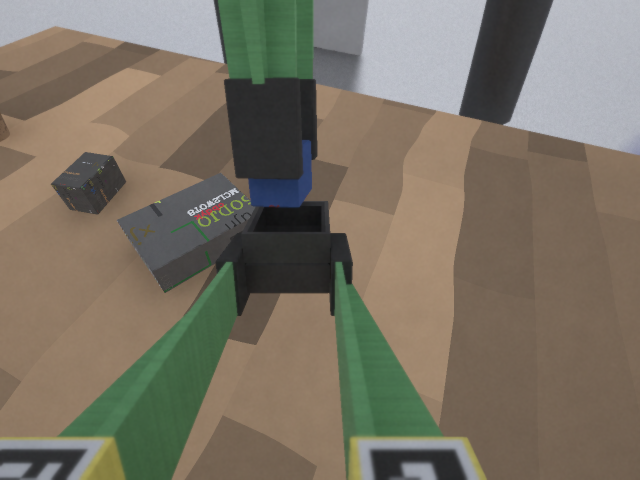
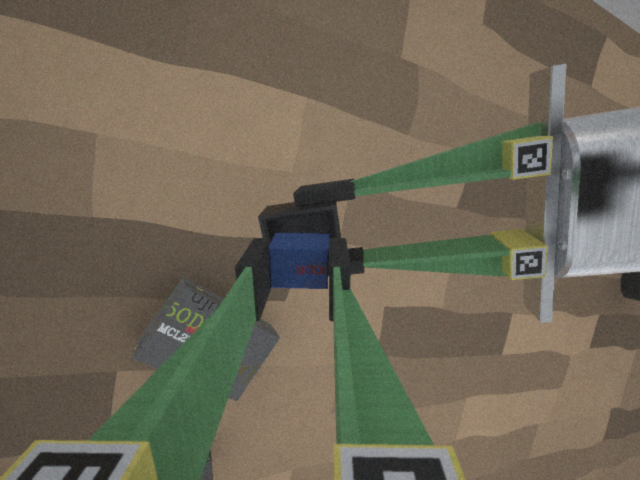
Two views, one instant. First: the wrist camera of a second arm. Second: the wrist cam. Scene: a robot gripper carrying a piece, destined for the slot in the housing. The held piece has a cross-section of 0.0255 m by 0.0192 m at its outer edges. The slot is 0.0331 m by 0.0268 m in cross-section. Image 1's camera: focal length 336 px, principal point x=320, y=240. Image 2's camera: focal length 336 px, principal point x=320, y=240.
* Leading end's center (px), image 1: x=283, y=197
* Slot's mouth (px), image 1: x=290, y=215
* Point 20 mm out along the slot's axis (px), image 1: x=288, y=168
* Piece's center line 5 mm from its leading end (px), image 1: x=283, y=186
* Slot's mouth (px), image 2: x=302, y=242
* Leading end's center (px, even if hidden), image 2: x=302, y=251
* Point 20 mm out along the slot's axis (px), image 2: x=299, y=255
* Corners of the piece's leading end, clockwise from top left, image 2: x=277, y=233, x=327, y=234, x=326, y=268, x=278, y=267
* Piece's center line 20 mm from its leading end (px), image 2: x=299, y=267
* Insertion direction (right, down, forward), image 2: [0.03, -0.30, 0.95]
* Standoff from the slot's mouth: 8 mm
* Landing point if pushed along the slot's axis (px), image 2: x=303, y=246
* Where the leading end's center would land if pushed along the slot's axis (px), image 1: x=284, y=215
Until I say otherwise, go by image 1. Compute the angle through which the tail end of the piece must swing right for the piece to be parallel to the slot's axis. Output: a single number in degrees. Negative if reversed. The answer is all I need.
+1
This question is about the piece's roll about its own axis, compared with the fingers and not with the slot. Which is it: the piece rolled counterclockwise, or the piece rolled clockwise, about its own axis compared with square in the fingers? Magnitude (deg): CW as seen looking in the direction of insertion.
Clockwise, 1 deg
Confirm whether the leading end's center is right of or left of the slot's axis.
Left
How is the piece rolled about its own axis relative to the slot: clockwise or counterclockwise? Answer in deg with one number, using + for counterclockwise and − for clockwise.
-10
